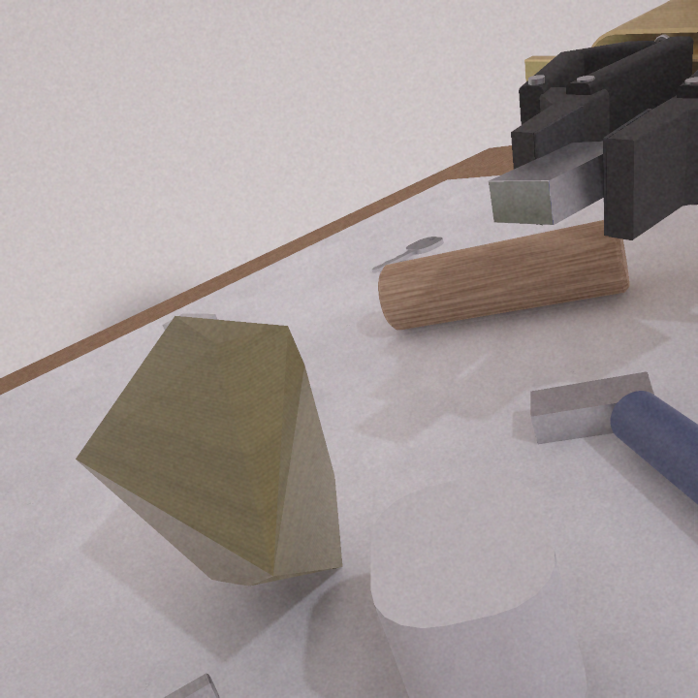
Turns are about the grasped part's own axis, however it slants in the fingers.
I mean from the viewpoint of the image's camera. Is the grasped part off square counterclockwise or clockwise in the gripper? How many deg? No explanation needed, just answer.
Counterclockwise, 7 degrees
